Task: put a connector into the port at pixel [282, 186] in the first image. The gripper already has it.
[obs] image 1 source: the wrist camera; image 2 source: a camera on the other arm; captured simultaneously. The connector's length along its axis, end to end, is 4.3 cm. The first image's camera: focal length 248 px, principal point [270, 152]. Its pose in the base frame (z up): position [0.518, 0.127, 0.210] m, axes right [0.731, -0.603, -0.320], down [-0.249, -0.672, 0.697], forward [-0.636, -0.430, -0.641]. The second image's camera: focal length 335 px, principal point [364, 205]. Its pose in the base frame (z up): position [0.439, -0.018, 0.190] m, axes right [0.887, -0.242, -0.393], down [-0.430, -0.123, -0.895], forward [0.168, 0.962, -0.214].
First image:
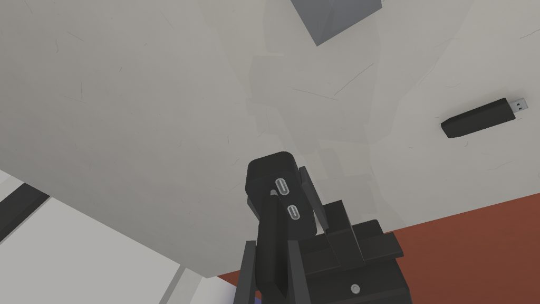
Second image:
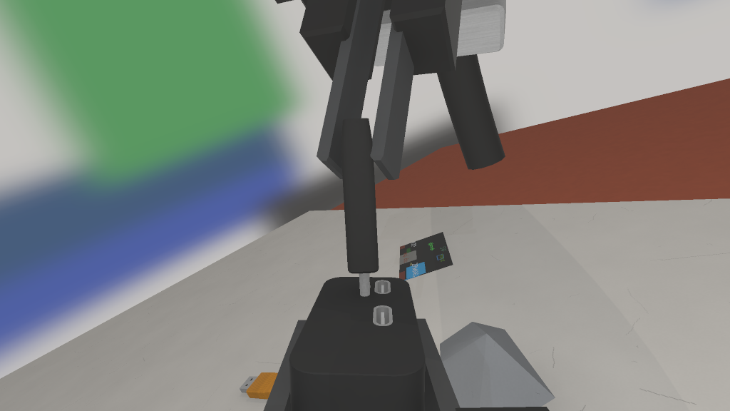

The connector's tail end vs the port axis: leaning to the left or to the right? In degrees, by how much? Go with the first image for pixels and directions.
Left, 3 degrees
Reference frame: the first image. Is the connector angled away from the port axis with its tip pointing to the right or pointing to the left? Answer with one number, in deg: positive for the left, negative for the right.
-3
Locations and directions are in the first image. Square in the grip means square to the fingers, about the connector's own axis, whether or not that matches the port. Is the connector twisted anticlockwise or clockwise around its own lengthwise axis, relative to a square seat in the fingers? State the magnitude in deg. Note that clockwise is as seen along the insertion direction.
Anticlockwise, 21 degrees
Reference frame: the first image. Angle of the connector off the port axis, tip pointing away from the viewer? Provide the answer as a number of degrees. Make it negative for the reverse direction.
0
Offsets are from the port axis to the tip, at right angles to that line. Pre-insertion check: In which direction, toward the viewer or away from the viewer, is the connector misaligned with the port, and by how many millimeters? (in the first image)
Away from the viewer, 5.1 mm
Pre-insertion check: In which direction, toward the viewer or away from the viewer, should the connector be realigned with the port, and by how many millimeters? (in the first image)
Toward the viewer, 5.1 mm
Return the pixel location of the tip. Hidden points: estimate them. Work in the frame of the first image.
[275, 196]
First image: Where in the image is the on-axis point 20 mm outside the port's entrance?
[284, 221]
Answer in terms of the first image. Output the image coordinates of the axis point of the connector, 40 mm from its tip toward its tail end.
[271, 282]
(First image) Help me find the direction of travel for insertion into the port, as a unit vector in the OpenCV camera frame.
[0.00, -0.54, 0.84]
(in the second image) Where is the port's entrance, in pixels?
[382, 286]
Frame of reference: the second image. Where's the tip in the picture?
[365, 291]
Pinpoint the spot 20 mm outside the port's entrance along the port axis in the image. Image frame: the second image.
[382, 214]
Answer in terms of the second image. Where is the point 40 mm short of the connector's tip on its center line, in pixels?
[357, 135]
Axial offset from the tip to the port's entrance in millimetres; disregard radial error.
0.3 mm
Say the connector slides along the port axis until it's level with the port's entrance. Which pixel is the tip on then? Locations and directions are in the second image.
[365, 292]
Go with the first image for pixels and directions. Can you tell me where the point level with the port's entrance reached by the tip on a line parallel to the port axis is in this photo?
[275, 195]
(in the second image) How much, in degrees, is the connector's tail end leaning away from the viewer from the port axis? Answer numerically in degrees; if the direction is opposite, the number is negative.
1
